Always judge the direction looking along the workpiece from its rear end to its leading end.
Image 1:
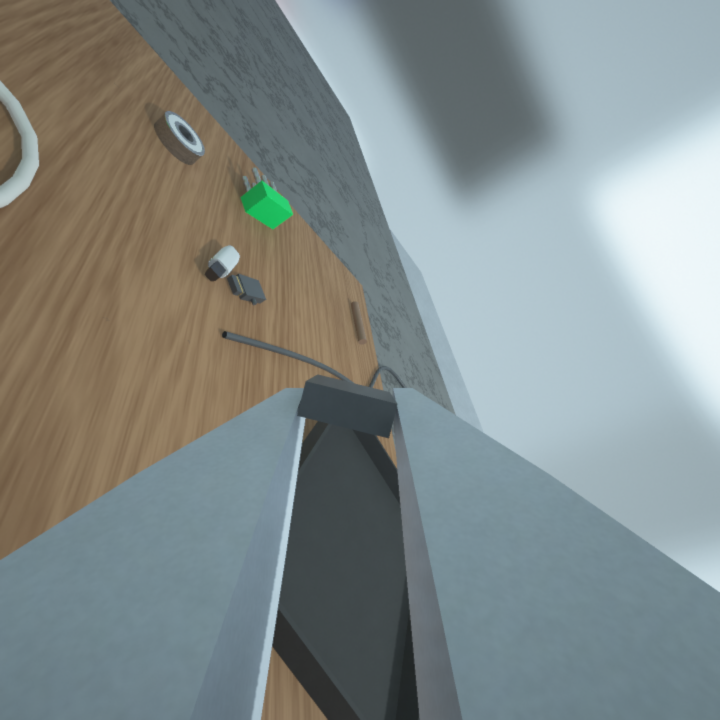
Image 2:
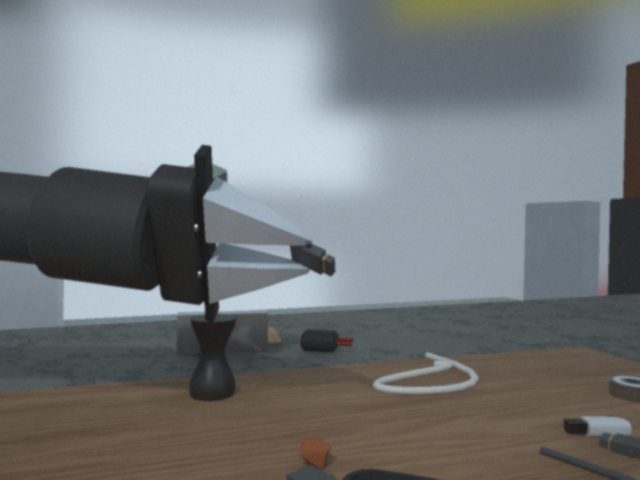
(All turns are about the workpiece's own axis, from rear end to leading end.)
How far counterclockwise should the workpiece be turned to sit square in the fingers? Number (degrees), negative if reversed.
13.9
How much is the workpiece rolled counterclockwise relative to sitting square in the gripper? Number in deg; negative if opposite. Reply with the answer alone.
-13.9
